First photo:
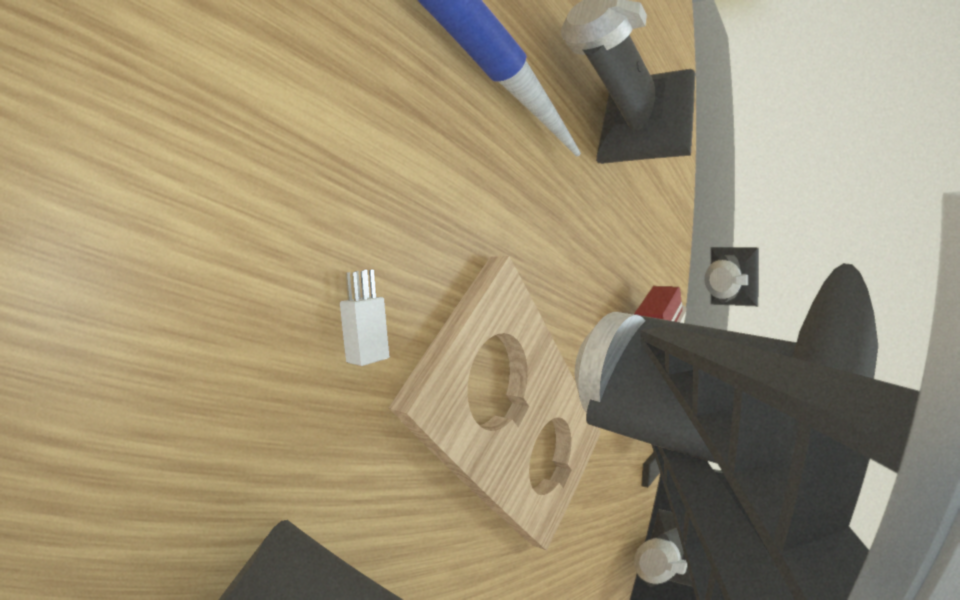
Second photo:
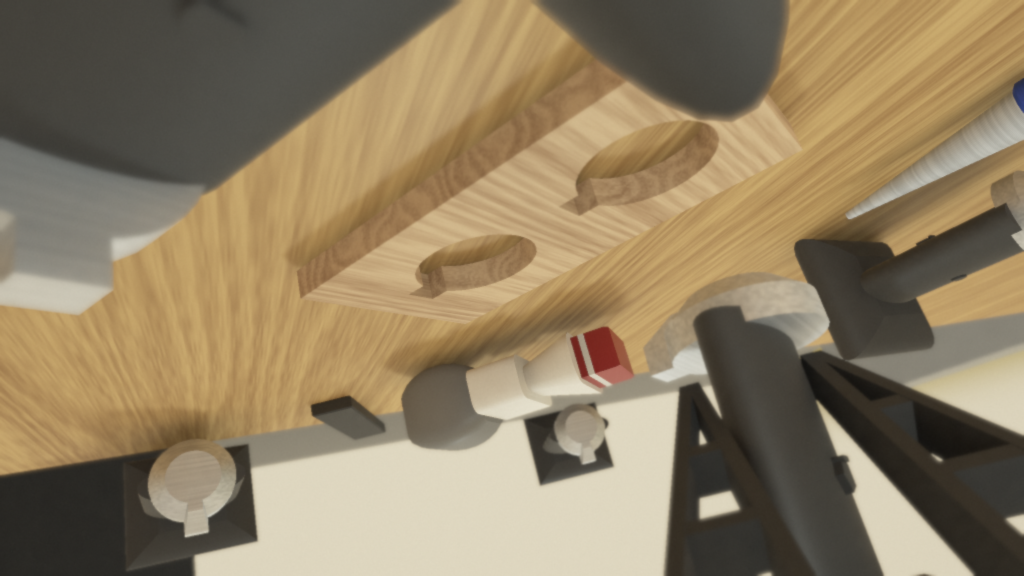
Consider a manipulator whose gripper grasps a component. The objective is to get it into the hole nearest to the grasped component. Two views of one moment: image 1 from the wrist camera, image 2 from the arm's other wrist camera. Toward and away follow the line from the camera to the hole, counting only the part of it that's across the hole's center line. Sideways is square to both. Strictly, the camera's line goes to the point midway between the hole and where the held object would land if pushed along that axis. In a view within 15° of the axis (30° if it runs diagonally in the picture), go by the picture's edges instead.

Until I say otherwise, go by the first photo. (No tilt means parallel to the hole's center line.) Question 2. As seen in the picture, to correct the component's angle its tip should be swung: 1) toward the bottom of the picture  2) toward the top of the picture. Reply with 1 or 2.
1
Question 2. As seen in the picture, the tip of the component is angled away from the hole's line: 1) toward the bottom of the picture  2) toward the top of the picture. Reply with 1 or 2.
2
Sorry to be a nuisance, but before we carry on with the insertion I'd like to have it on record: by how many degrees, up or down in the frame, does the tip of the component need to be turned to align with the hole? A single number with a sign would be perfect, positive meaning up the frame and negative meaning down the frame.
-6°
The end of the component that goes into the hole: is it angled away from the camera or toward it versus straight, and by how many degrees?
Away from the camera, 4°
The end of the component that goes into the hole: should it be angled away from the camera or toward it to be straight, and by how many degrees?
Toward the camera, 4°
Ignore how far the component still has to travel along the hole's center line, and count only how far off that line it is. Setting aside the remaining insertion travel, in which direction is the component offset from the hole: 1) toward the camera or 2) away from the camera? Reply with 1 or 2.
2
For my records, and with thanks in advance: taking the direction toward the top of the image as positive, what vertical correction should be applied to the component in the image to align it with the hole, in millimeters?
-9.8 mm
